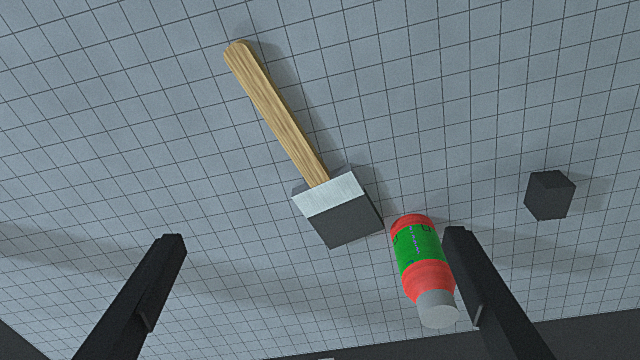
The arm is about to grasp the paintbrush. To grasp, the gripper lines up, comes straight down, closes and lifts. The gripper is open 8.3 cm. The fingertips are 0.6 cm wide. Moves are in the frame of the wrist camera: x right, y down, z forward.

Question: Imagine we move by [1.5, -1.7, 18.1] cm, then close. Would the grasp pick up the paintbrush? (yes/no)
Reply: yes

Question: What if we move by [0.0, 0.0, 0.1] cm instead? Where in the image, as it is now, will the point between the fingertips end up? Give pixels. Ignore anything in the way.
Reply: [312, 239]

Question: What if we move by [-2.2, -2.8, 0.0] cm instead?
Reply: [243, 151]

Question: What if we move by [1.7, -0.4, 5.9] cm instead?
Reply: [348, 211]

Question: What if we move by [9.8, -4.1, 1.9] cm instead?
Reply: [572, 121]
